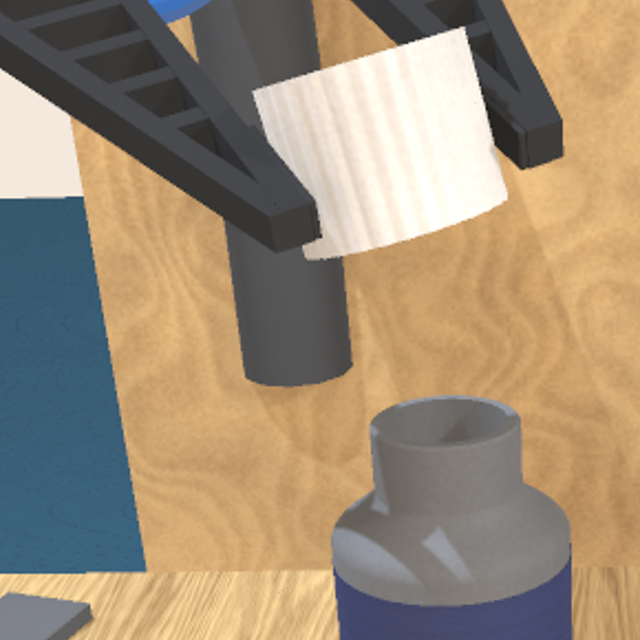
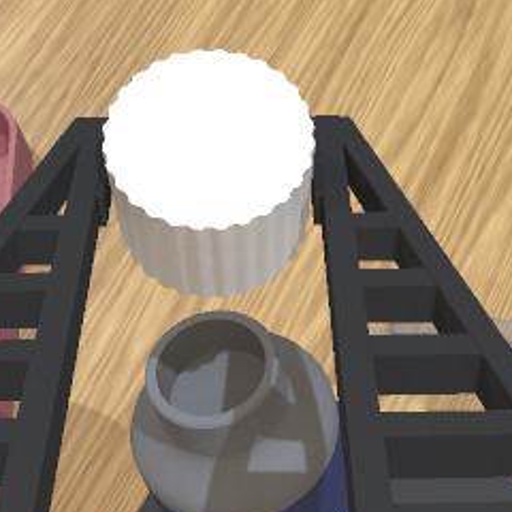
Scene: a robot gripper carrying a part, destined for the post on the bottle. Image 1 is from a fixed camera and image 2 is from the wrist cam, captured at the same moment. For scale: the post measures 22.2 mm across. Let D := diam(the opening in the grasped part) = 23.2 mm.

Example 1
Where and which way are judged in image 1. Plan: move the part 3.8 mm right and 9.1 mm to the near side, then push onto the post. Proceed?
Not yet. That move goes the wrong way. Swing the part's rear end 13° right and 6° to the near side, pivoting on its bottom. Move the part 3.8 mm right and 9.1 mm to the far side. Then slide it straight on.
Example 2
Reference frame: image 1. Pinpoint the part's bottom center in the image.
(406, 226)
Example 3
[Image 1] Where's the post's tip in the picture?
(445, 420)
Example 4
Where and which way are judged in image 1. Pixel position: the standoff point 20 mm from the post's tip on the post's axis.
(438, 283)
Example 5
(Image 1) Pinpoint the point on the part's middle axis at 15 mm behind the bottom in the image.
(372, 107)
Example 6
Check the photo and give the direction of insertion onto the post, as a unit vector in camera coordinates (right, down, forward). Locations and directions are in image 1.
[0.04, 0.87, 0.49]
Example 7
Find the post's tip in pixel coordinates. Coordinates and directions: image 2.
(210, 366)
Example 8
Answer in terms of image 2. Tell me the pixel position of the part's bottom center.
(214, 212)
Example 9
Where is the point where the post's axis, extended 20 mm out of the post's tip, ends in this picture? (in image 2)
(182, 297)
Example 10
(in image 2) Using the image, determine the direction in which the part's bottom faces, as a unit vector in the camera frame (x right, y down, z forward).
[-0.03, 0.46, 0.89]
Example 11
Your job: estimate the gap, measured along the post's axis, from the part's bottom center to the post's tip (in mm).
30.1
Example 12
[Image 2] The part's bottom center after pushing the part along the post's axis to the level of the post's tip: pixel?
(252, 324)
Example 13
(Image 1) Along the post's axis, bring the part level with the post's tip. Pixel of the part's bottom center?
(419, 444)
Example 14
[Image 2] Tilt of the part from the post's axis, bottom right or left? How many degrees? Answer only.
6° left
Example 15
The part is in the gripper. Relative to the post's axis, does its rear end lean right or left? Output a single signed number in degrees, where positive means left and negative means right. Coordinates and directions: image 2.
-6
